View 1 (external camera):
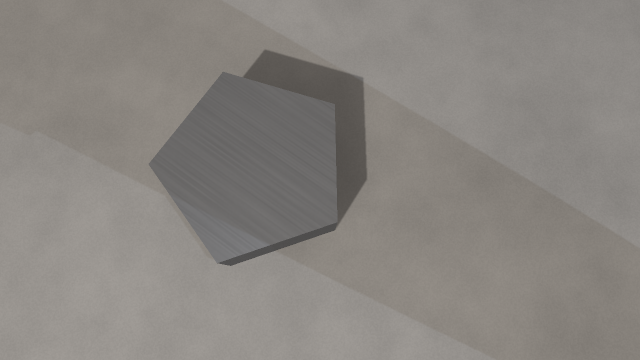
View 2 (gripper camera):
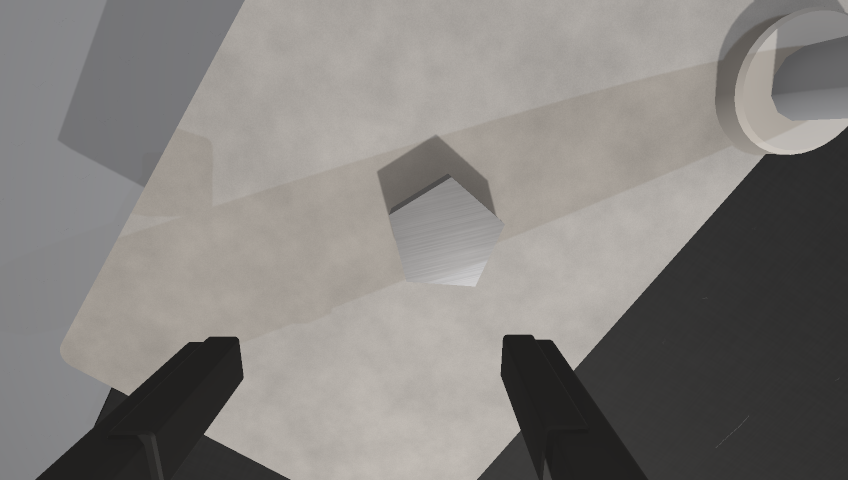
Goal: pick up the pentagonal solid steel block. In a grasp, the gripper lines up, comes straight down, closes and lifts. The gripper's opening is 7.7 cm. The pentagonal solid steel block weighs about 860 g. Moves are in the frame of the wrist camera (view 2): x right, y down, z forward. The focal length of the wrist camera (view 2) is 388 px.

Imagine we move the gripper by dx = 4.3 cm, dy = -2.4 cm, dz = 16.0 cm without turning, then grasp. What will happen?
A finger hits the pentagonal solid steel block on the way in.

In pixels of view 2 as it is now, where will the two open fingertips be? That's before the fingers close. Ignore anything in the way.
(408, 255) and (516, 254)

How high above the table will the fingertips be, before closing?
1.7 cm
